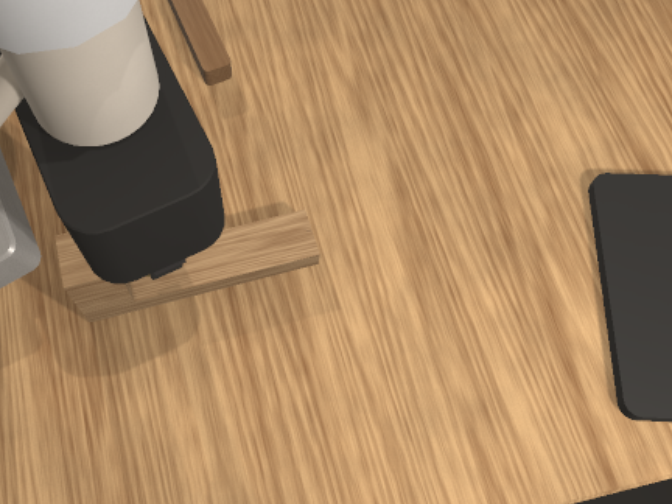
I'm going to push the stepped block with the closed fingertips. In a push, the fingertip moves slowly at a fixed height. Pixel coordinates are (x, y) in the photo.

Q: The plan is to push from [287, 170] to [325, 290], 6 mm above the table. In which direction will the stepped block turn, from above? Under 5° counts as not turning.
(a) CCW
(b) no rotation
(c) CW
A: c
